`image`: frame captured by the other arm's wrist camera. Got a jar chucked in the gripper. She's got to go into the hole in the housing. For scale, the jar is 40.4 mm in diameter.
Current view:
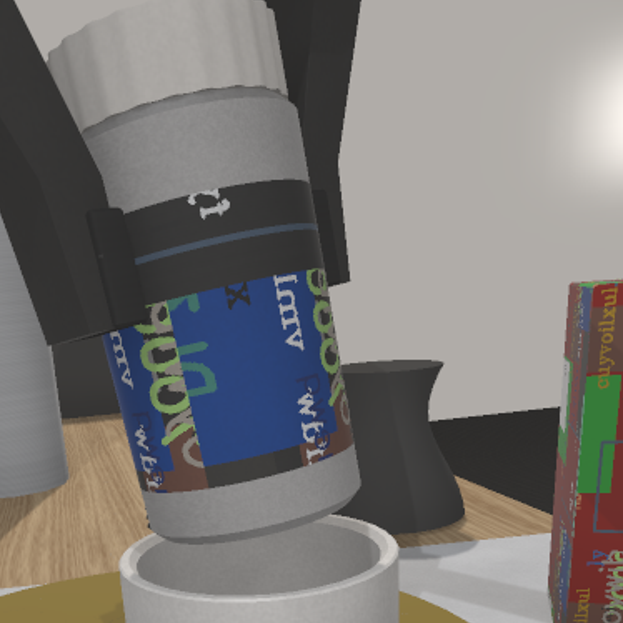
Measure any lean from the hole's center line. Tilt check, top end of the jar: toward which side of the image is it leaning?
Left

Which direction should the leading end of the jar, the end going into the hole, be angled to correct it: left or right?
left

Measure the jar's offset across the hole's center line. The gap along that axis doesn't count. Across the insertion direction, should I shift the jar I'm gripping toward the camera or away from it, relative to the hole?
I should shift it toward the camera.

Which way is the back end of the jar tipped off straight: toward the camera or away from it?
The back end is tipped away from the camera.

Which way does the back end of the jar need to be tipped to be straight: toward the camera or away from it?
The back end needs to be tipped toward the camera.

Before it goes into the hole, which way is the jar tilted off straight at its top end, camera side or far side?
Far side
